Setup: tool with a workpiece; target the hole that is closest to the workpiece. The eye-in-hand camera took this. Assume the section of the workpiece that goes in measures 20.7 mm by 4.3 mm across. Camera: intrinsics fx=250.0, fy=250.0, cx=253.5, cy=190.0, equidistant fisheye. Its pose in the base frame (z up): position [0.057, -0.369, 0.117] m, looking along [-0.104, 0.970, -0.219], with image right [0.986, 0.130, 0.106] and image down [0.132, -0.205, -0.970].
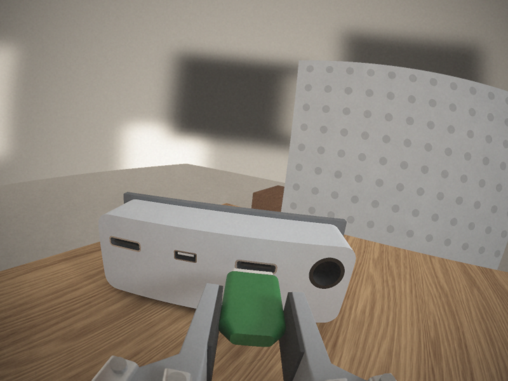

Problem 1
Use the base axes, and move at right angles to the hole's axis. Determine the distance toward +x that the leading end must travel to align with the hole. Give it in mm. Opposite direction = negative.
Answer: 1.5
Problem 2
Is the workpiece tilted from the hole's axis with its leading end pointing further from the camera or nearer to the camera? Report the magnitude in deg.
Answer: nearer, 1 degree
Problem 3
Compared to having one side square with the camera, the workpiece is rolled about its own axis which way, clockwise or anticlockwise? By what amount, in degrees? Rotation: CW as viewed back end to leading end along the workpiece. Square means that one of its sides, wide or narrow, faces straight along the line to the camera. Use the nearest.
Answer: clockwise, 7 degrees
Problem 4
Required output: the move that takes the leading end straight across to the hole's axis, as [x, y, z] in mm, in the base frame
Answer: [1.5, 0.1, -1.0]
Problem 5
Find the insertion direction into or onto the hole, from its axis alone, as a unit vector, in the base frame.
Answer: [-0.07, 1.00, 0.00]
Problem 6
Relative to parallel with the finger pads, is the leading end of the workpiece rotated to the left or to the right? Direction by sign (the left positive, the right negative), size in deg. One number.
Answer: 0
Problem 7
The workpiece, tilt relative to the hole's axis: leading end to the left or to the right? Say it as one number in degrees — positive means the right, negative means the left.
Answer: -4
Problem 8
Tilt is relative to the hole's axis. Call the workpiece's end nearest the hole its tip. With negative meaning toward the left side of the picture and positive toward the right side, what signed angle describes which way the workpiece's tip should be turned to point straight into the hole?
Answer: +4°
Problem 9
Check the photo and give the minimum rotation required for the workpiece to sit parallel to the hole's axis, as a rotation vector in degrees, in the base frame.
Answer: [-1, 0, -4]
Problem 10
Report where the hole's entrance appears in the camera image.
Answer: (255, 267)
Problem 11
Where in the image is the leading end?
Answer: (252, 273)
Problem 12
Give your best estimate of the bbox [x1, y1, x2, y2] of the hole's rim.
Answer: [236, 261, 275, 272]
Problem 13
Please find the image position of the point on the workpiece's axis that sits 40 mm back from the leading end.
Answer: (252, 328)
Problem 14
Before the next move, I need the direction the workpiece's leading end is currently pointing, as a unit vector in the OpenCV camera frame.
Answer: [0.00, -0.23, 0.97]
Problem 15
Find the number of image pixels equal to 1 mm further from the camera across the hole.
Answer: 1.6
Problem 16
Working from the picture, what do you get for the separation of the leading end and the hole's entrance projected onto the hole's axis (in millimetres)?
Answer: 8.9 mm
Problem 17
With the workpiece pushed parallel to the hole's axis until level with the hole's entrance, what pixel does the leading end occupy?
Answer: (253, 265)
